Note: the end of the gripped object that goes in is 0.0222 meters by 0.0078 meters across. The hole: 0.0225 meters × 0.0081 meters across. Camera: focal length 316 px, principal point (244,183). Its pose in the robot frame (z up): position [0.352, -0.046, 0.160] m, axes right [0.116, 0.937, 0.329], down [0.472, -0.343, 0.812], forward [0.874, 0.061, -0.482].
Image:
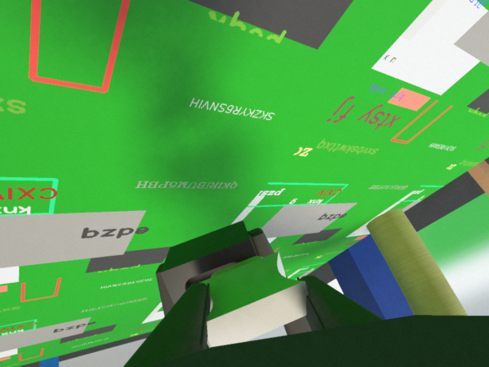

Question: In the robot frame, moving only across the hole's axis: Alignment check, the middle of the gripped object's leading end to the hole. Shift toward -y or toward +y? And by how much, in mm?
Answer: 9.1 mm -y
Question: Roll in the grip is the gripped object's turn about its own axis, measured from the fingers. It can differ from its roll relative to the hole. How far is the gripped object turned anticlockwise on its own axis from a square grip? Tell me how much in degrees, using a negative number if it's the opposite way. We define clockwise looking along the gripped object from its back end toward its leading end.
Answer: 15
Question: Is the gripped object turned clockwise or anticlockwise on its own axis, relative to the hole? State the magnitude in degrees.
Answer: 3° clockwise
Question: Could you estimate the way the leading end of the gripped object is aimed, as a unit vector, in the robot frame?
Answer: [0.74, -0.10, -0.67]
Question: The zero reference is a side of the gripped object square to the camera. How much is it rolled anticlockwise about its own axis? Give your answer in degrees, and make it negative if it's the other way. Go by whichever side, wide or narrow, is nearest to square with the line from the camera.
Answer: -7
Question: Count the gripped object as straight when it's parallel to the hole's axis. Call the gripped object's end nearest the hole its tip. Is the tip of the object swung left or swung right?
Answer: It's swung left.
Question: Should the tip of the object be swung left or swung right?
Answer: It should be swung right.
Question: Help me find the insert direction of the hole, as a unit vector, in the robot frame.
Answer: [0.78, 0.02, -0.63]
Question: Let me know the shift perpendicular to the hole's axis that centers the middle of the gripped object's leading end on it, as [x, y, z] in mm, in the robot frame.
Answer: [0.2, -9.1, -0.1]
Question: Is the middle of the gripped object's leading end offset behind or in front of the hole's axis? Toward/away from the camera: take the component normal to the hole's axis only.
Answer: in front
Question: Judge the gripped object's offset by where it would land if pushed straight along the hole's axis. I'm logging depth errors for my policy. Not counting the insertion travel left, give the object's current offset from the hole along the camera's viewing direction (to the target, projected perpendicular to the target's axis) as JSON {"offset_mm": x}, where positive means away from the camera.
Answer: {"offset_mm": -2.3}
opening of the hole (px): (214,279)
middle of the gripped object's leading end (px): (238,272)
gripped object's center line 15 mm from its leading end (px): (248,293)
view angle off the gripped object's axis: 28°
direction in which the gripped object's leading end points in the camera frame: [-0.22, -0.16, 0.96]
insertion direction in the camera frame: [-0.10, -0.15, 0.98]
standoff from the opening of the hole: 1.4 mm
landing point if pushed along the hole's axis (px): (238,271)
